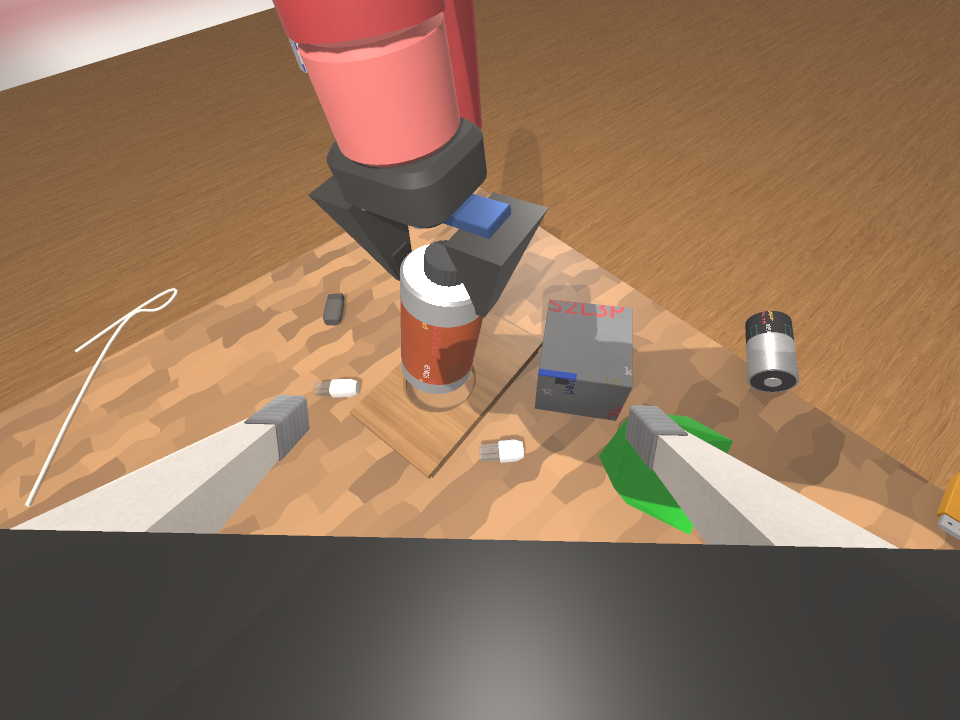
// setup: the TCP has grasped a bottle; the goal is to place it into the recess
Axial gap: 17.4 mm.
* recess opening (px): (439,379)
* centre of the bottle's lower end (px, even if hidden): (436,365)
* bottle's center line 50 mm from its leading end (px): (440,325)
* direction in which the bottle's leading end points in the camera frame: [-0.15, 0.59, 0.80]
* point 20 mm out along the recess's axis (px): (435,366)
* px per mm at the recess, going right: 1.2
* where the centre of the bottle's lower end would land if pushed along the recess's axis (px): (439,376)

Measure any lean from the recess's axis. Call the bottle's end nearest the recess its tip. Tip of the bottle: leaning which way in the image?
Left

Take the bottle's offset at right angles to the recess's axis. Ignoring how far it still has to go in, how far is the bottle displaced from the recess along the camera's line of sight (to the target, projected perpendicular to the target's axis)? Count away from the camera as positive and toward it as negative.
+2.5 mm

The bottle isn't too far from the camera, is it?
Yes, it is.
